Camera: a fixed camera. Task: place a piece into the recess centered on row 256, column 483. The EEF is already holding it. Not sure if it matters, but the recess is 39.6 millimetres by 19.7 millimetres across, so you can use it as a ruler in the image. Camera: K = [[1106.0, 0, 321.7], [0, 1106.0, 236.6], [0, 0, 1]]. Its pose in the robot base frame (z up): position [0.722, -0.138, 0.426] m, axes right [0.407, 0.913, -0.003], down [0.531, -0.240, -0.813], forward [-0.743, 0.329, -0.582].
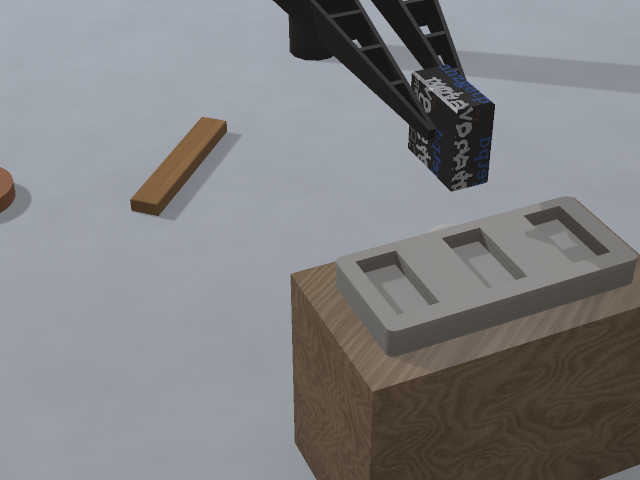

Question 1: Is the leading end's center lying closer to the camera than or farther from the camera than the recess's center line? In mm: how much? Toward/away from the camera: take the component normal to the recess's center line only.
Farther, 0.4 mm
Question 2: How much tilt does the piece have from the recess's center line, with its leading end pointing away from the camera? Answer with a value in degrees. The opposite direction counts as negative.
0
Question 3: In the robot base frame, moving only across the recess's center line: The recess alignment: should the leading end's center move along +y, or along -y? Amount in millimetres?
+y, 15.6 mm
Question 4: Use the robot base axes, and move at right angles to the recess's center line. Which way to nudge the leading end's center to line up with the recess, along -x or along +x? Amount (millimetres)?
+x, 10.5 mm
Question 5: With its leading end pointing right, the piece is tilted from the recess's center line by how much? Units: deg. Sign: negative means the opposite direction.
0
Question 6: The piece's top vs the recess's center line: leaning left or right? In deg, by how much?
0°
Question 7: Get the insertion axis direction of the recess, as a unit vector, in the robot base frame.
[0.00, 0.00, -1.00]
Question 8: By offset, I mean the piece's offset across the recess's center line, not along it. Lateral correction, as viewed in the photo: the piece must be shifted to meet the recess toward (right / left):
Right
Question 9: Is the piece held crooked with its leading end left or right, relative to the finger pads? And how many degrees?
0°
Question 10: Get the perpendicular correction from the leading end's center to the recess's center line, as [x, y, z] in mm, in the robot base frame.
[10.5, 15.6, 0.0]
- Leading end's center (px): [446, 166]
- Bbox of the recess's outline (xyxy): [441, 227, 527, 288]
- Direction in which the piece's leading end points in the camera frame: [0.00, 0.81, 0.58]
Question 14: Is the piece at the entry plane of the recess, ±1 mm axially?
No
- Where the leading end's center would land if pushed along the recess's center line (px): [440, 252]
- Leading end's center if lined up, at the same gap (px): [492, 170]
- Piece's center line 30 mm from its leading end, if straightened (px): [451, 102]
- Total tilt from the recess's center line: 0°
